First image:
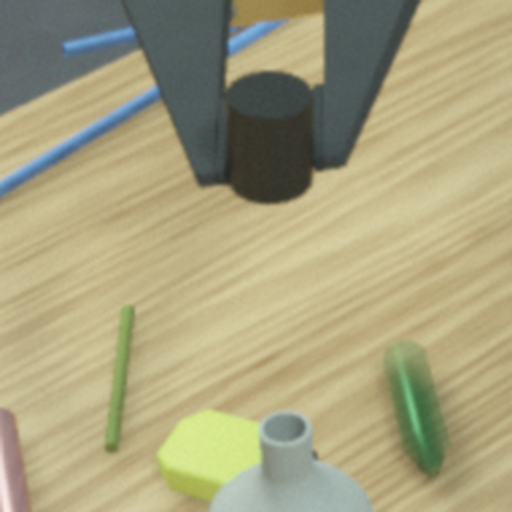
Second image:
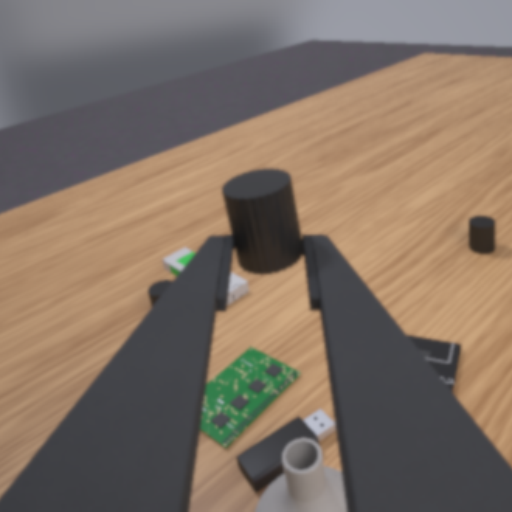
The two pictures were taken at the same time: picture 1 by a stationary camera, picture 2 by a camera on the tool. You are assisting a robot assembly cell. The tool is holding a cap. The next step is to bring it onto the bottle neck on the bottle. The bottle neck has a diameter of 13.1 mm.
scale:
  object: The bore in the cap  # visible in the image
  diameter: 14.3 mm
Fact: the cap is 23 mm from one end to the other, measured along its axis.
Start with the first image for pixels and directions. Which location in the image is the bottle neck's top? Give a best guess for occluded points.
(284, 427)
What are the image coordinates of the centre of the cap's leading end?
(270, 180)
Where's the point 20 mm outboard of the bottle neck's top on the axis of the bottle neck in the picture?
(281, 365)
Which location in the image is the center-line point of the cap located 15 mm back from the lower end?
(269, 124)
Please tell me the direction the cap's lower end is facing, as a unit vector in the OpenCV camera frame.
[-0.01, 0.77, 0.64]
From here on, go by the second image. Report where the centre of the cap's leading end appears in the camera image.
(271, 255)
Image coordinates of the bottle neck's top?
(302, 455)
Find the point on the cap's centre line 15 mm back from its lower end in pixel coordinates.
(261, 208)
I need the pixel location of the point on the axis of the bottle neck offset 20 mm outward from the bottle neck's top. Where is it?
(294, 407)
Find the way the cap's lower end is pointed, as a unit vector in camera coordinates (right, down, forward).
[0.17, 0.93, 0.32]
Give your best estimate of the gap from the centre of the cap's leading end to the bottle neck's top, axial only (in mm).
74.5
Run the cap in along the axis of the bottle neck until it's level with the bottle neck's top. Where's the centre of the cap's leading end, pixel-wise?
(301, 452)
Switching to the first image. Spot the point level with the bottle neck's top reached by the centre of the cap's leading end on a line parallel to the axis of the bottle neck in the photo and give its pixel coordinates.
(284, 430)
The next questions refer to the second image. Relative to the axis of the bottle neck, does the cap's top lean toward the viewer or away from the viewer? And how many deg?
0°
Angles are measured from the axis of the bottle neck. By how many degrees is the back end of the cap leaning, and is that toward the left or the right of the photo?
2°, toward the left.
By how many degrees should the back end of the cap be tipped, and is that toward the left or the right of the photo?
2°, toward the right.
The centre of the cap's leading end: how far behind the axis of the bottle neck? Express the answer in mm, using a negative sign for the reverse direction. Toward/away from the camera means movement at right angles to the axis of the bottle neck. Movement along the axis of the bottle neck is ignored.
+0.8
